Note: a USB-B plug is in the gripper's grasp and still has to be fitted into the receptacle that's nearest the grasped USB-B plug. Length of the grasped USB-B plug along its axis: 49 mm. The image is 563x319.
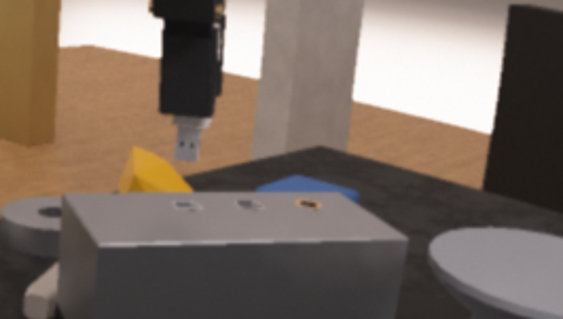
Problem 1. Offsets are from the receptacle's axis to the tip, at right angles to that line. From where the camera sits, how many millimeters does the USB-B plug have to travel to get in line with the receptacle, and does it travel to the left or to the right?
2 mm, to the right

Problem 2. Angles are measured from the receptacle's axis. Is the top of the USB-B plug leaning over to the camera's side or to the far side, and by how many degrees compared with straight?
To the far side, 8 degrees.
